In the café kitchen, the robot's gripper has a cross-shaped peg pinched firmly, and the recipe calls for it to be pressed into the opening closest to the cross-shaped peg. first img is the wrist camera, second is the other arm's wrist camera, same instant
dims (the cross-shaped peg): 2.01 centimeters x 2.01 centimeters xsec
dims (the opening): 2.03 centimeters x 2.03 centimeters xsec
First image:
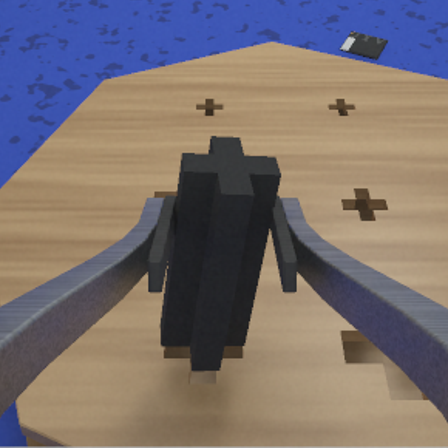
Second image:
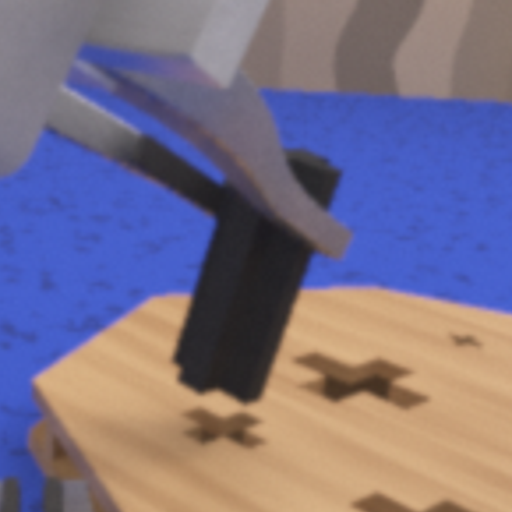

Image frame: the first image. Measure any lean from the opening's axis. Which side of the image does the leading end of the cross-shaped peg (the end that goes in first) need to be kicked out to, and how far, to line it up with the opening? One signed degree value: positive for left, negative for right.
-8°

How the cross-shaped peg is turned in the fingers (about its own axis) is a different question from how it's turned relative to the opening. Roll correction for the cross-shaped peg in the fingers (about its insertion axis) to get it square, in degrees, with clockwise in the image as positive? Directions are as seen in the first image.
7°

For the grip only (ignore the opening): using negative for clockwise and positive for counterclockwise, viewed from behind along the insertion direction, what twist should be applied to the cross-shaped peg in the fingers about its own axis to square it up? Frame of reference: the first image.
-7°

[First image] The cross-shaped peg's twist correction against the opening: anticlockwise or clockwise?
The twist correction is clockwise.

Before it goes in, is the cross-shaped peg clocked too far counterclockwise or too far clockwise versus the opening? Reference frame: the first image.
counterclockwise

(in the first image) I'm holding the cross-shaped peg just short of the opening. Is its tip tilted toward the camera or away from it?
Toward the camera.

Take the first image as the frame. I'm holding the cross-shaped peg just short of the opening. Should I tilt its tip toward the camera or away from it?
Away from the camera.

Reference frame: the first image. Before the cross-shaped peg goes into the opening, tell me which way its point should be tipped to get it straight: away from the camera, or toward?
Away

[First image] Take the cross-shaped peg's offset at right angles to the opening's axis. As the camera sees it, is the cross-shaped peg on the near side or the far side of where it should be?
the near side

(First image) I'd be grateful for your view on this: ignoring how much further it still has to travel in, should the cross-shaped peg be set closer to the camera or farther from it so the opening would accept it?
farther

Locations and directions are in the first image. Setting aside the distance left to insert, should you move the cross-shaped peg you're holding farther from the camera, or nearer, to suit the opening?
Farther
